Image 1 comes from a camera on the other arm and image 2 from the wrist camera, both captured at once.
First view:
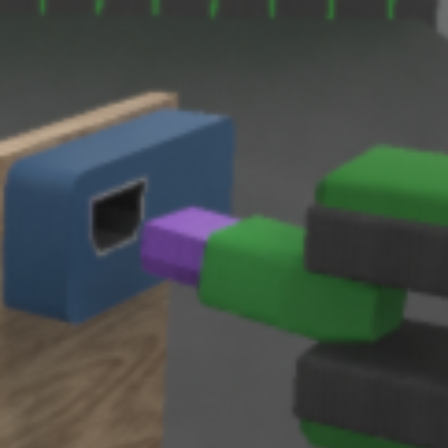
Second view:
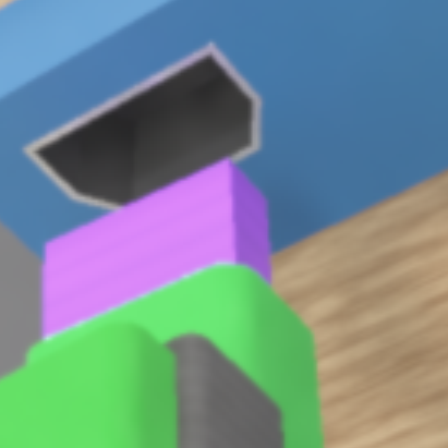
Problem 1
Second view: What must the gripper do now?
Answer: Tilt the gripped power plug's tail end 3 degrees left and 4 degrees toward the camera, pivoting on its tip. Roll it 3 degrees counterclockwise, as seen from its tail end. Shift the gripped power plug 1 mm left and 2 mm toward the camera. Then push it straight in.
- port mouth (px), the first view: [117, 217]
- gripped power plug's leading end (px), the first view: [163, 239]
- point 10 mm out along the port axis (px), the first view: [177, 229]
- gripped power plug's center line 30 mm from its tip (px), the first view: [357, 297]
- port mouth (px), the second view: [155, 140]
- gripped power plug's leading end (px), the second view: [166, 232]
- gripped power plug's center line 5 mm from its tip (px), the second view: [168, 285]
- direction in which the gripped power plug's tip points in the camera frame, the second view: [-0.02, -0.79, 0.61]
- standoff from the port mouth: 8 mm
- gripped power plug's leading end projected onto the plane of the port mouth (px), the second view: [170, 158]
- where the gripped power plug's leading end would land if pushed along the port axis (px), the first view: [116, 230]
